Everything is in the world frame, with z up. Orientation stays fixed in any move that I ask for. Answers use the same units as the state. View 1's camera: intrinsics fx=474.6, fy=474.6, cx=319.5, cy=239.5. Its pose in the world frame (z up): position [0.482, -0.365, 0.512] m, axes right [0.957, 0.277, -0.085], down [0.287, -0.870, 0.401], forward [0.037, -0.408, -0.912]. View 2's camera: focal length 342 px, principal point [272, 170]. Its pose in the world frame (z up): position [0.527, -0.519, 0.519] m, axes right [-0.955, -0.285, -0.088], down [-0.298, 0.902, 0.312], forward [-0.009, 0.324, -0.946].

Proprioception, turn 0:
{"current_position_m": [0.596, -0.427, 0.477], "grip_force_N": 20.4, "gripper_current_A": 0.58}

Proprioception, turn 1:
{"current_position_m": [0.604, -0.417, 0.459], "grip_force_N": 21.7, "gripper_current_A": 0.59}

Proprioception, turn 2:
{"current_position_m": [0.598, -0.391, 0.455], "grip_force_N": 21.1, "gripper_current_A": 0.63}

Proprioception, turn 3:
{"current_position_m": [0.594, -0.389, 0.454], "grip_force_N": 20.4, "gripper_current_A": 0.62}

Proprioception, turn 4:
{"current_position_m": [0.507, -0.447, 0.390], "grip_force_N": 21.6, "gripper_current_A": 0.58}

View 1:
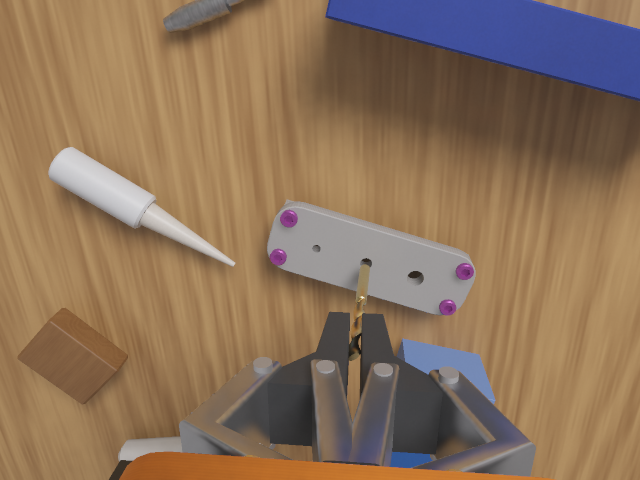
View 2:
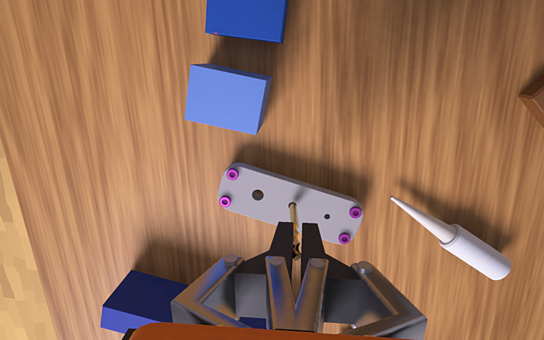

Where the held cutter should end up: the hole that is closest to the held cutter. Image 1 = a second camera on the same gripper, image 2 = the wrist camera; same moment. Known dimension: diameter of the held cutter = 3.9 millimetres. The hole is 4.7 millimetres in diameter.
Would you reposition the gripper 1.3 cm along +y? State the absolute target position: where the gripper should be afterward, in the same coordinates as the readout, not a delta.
[0.507, -0.434, 0.390]
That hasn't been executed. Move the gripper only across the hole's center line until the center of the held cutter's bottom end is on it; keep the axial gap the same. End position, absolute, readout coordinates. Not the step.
[0.507, -0.446, 0.390]
